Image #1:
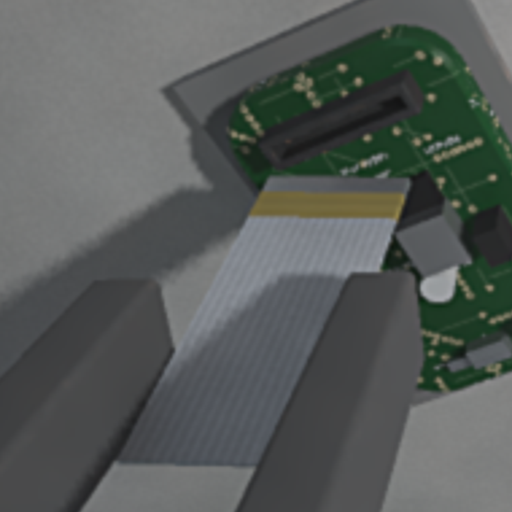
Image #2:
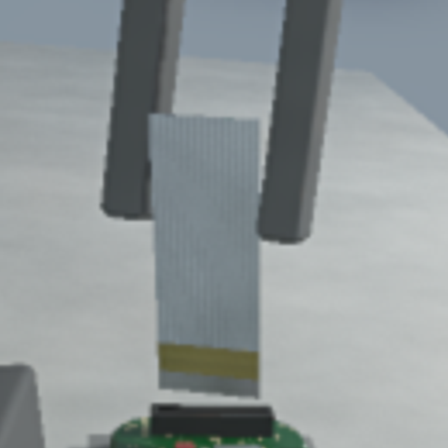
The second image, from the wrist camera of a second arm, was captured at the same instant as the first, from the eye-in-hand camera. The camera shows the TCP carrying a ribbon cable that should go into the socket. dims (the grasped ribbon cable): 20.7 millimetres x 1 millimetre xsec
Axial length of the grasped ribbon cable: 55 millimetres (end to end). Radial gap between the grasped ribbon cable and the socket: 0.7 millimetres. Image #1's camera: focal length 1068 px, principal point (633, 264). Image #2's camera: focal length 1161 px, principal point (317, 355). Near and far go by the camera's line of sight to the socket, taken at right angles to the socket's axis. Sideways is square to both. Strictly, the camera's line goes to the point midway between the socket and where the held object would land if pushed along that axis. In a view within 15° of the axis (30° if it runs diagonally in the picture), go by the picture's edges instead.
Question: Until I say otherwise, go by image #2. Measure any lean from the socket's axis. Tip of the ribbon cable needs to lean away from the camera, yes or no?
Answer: No

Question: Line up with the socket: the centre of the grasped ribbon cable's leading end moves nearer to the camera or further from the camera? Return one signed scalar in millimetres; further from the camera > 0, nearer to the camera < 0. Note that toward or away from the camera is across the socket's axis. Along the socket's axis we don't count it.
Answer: 5

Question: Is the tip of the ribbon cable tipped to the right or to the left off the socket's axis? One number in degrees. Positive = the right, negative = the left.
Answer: 4

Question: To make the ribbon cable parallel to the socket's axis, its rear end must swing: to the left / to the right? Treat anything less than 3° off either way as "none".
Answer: Right

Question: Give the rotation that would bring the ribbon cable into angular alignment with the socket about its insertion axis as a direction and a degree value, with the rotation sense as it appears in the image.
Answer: anticlockwise 23 deg

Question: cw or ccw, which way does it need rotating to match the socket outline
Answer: ccw

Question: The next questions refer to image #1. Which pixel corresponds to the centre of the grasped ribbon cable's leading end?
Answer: (340, 179)

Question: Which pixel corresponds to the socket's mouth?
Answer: (338, 129)

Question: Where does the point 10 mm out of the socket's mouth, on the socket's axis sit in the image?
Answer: (324, 163)

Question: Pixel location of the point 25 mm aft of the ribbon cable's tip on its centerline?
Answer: (291, 288)

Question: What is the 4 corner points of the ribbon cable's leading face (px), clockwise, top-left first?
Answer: (270, 176), (409, 177), (410, 183), (271, 181)

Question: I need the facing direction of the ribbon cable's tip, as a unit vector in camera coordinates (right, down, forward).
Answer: [0.04, -0.62, 0.78]

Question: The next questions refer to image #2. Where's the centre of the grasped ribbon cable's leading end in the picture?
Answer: (209, 393)

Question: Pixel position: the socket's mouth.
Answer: (212, 408)

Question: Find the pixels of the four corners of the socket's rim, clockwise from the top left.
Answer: (158, 405), (265, 407), (267, 411), (158, 410)

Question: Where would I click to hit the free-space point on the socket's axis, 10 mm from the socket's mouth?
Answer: (216, 363)

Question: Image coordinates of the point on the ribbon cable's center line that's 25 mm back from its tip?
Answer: (207, 273)

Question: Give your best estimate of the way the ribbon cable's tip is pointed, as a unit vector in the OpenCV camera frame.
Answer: [-0.02, 0.93, 0.38]

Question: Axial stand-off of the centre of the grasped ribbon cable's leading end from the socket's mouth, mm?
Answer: 6 mm

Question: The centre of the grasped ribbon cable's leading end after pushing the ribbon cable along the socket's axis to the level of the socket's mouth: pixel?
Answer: (207, 418)

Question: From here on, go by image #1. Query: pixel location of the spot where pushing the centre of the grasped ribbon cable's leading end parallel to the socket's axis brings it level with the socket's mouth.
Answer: (347, 160)
